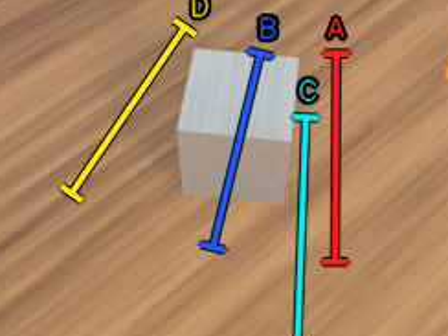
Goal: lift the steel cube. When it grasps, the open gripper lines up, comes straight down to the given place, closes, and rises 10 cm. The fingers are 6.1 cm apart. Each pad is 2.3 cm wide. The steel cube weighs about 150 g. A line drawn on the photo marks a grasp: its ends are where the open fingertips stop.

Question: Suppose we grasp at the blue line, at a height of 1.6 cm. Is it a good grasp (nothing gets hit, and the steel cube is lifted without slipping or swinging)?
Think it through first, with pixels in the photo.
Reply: Open fingertips: (213, 247) and (260, 53)
Way in: clear.
The fingers overlap it by 1.0 cm from their tips.
Width at the pads: 2.7 cm
Once gripped, the pads press on it head-on.
Weight: about 150 g
Center of mass: (239, 127), 0.2 cm horizontally from the middle of where it's gripped
The pads can hold that.
Answer: Yes
